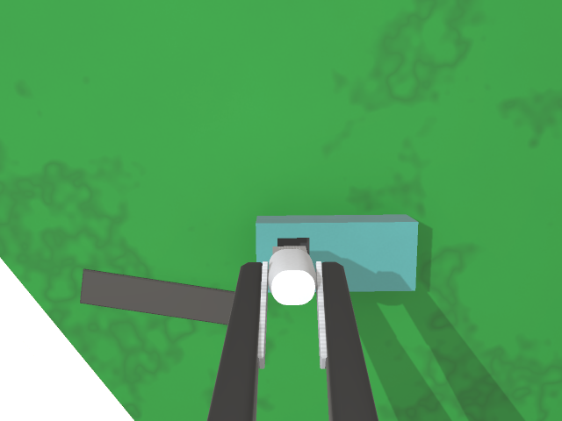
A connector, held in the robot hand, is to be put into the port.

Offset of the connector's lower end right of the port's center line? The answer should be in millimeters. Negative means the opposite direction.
-2.2
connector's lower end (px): (289, 255)
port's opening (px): (293, 247)
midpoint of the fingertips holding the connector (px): (292, 267)

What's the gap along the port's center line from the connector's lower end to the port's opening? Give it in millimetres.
Hard to tell when looking along the axis: about 1 to 21 mm. A look from the side would help.
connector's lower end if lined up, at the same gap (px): (295, 257)
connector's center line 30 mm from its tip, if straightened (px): (292, 280)
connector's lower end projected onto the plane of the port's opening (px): (287, 245)
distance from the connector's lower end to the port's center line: 2.3 mm
